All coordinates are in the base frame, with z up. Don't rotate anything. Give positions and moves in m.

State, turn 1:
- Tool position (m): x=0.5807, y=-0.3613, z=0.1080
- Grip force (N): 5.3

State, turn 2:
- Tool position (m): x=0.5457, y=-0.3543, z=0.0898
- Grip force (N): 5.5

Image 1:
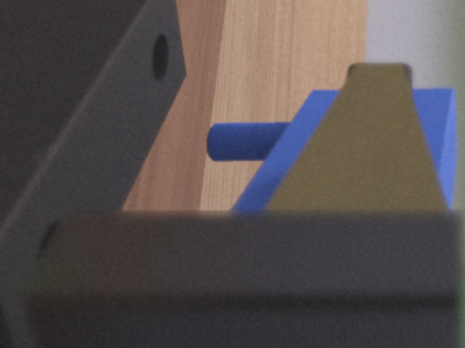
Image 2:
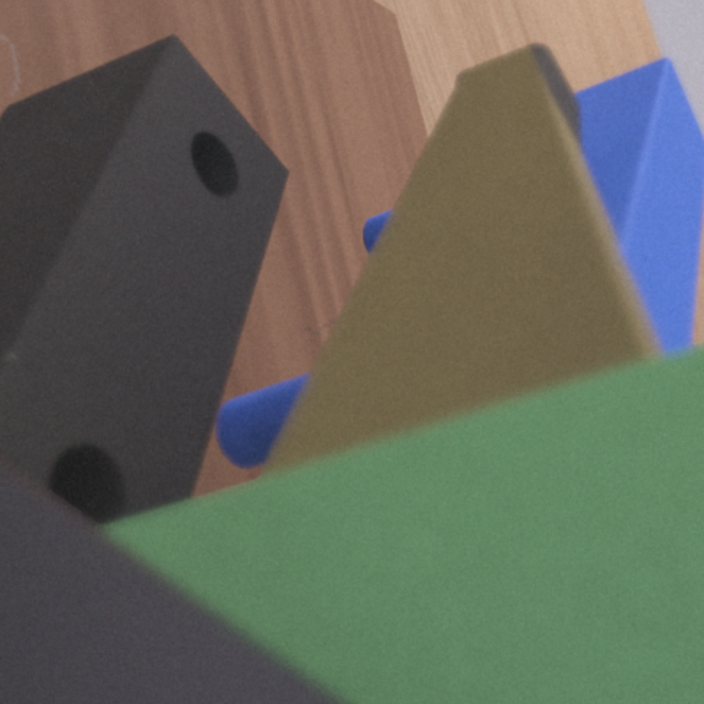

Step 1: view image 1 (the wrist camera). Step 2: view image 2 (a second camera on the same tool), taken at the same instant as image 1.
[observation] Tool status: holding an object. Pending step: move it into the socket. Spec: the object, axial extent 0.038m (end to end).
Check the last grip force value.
5.5 N

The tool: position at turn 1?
x=0.5807, y=-0.3613, z=0.1080

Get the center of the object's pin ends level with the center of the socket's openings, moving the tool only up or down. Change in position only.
x=0.0000, y=0.0000, z=-0.0011
